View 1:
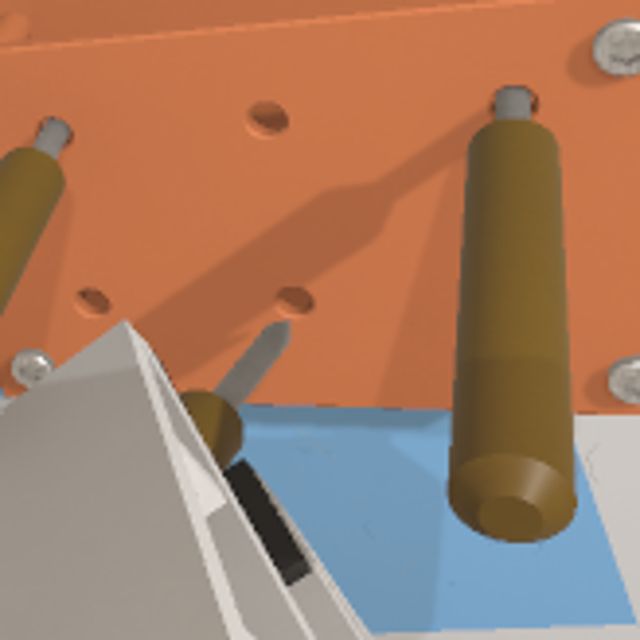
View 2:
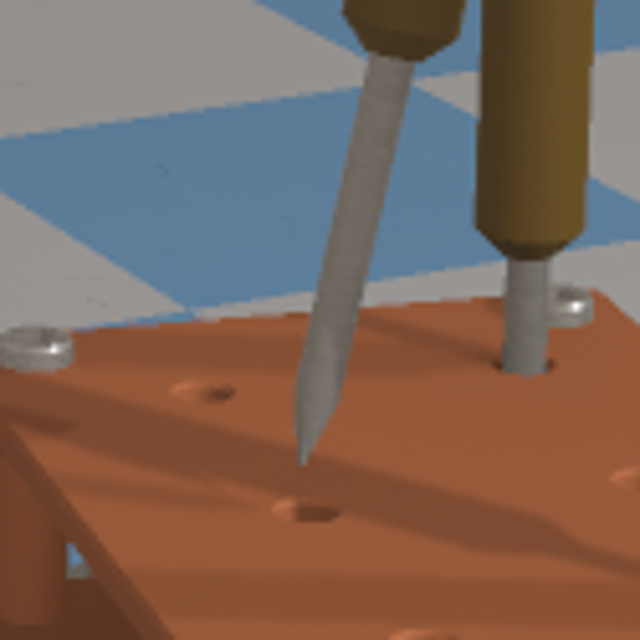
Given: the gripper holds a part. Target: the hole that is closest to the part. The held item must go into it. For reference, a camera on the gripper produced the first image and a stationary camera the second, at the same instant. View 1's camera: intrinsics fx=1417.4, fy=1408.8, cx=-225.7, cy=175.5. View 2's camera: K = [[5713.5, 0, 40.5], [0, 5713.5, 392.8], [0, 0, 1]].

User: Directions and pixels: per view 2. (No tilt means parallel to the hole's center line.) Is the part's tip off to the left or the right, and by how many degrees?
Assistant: The left, 11.1°

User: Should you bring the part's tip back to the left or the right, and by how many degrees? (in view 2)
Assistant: The right, 11.1°

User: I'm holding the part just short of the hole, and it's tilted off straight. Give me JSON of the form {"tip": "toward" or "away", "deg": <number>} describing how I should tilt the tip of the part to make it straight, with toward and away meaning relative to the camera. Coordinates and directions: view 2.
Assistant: {"tip": "away", "deg": 11.1}

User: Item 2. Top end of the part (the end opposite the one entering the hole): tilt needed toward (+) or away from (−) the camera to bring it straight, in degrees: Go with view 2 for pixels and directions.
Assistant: 11.1°
